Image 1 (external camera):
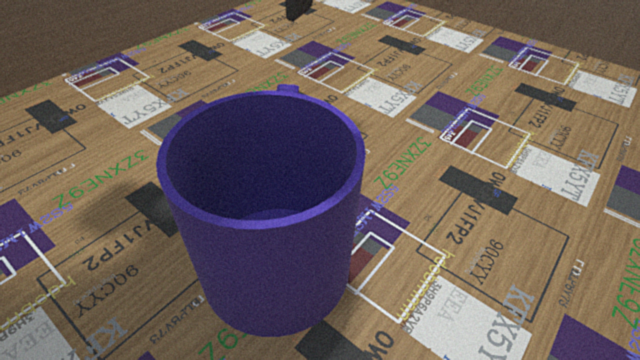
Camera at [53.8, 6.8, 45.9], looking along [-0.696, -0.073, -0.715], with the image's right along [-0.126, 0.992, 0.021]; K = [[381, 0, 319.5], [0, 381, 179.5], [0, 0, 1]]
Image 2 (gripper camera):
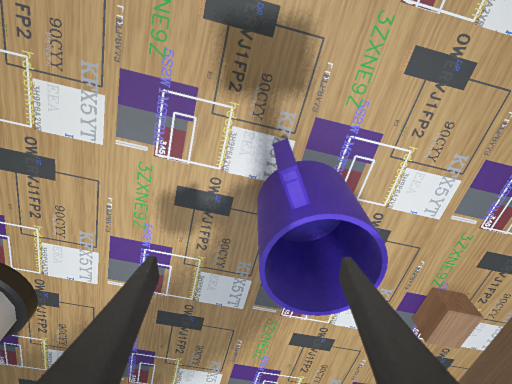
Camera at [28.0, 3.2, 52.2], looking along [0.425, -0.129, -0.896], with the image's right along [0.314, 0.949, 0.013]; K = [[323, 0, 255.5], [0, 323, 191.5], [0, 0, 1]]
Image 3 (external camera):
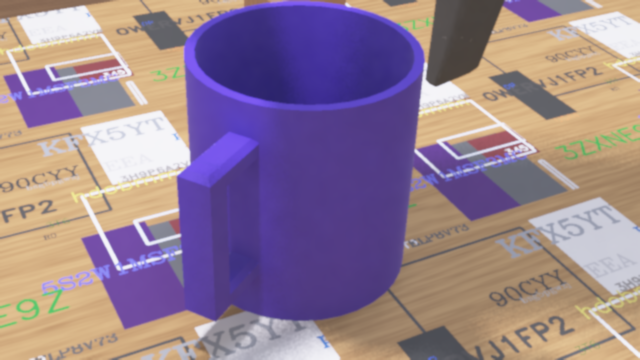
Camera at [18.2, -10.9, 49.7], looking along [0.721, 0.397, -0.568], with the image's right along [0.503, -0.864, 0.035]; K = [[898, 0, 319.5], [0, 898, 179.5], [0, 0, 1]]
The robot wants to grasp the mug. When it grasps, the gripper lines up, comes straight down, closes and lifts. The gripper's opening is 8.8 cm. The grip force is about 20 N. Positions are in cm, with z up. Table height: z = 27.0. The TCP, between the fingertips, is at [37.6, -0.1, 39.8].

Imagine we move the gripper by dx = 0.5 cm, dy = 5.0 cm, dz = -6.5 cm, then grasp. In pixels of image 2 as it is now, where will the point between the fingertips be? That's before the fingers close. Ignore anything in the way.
[324, 188]

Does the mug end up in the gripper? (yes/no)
yes

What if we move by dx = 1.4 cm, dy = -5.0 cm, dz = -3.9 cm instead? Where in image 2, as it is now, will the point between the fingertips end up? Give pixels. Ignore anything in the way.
[182, 263]

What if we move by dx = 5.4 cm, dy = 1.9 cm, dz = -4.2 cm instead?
[303, 279]
